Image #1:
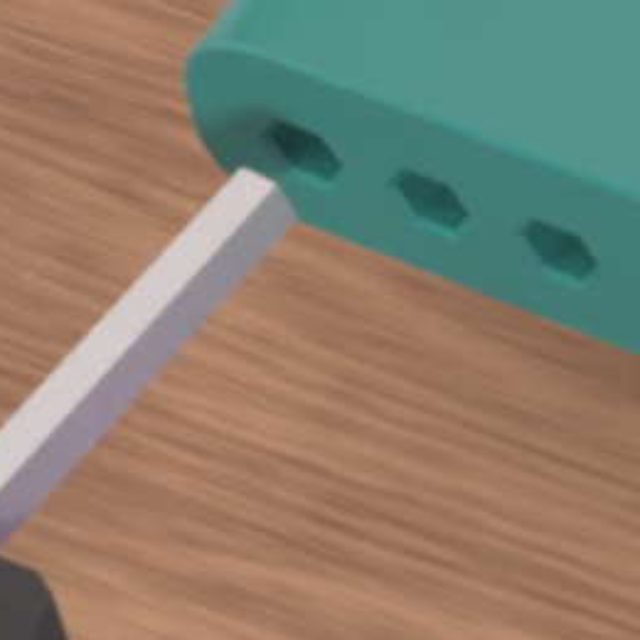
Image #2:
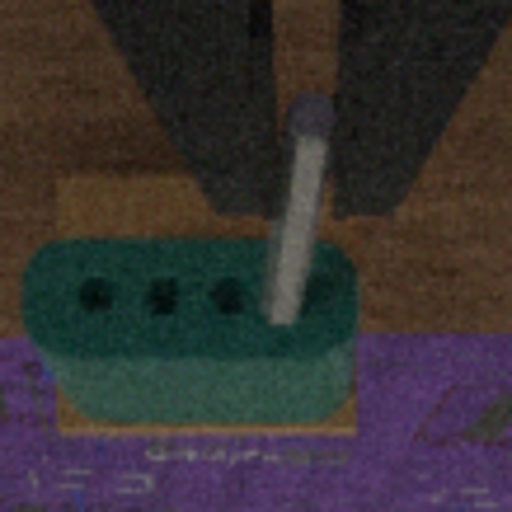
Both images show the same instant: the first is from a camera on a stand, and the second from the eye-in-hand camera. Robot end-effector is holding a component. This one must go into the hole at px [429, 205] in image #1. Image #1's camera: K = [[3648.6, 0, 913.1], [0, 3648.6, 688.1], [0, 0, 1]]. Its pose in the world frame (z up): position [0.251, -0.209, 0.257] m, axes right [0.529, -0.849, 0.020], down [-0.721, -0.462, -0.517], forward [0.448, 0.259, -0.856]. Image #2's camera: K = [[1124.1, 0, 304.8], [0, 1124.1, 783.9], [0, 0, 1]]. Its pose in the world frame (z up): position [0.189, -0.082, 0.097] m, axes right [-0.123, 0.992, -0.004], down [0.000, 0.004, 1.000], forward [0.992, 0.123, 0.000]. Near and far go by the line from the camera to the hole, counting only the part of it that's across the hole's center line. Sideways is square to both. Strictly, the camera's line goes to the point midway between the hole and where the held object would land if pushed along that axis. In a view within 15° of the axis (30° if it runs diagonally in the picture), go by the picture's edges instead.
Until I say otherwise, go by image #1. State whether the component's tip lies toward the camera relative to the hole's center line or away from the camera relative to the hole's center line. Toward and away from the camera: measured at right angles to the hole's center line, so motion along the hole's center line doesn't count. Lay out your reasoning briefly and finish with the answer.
Image #1: leading end at (265, 197), hole at (429, 205)
Image #2: leading end at (280, 307), hole at (230, 292)
Let g be the gap along the axis, d the offset away from image #1's camera, and s the offset to the right in image #1
s ≈ -11.8 mm
In image #1 it looks 7.4 mm out along the axis: 0.86 g + 0.51 d + 0.01 s = 7.4
In image #2 it looks 8.5 mm across the axis (right is positive): 0.58 d - 0.82 s = 8.5
Solving: g = 9.9 mm, d = -2.0 mm
So: toward

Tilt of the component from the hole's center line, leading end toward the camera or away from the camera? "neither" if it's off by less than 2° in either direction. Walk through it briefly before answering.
If it were straight, the component would be seen about 60° from end-on
It's seen about 60° from end-on
Its tail end leans 60 - 60 = 0°
So: neither

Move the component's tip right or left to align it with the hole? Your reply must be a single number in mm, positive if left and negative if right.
-11.8
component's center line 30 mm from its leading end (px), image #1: (50, 433)
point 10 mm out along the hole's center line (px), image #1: (373, 287)
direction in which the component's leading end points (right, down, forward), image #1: [0.49, -0.71, 0.50]
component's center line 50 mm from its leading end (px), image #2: (303, 172)
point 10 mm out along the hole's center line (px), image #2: (226, 268)
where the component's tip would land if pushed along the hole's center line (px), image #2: (281, 329)
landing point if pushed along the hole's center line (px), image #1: (323, 116)
